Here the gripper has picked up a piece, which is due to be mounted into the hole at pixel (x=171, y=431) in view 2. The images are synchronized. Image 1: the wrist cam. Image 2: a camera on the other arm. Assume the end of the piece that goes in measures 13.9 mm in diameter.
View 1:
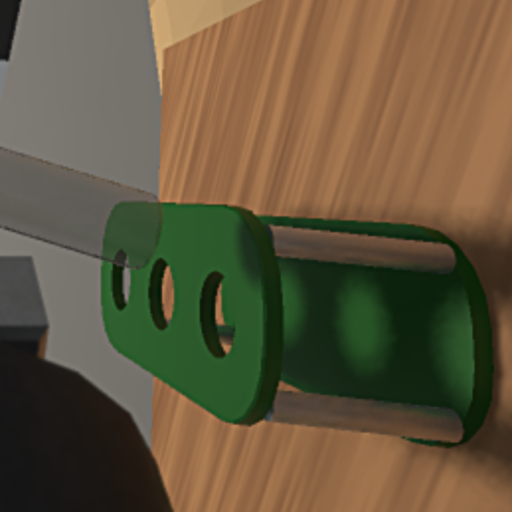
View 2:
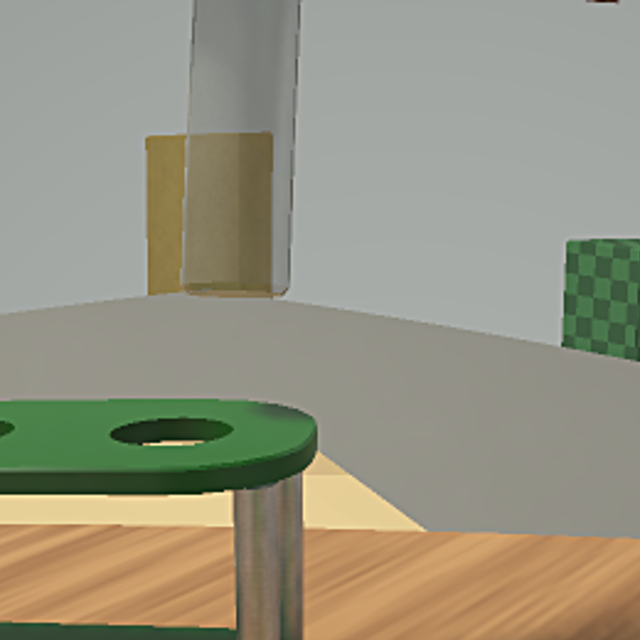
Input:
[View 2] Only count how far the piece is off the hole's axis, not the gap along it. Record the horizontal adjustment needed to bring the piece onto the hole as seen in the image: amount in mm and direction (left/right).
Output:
8.3 mm left

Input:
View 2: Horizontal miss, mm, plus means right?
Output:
8.3 mm

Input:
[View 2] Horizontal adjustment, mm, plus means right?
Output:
-8.3 mm

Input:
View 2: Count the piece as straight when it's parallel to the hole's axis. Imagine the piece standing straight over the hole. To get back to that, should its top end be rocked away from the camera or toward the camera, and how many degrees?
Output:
Toward the camera, 10.7 degrees.

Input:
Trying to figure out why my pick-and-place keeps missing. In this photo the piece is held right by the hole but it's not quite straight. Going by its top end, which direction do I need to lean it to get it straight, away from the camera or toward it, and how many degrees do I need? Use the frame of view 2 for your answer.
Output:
Toward the camera, 10.7°

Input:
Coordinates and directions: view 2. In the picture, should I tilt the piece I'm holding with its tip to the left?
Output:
No

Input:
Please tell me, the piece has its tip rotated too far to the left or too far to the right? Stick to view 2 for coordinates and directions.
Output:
Too far to the left.

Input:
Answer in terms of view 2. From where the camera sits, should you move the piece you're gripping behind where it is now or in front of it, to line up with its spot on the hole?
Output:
In front
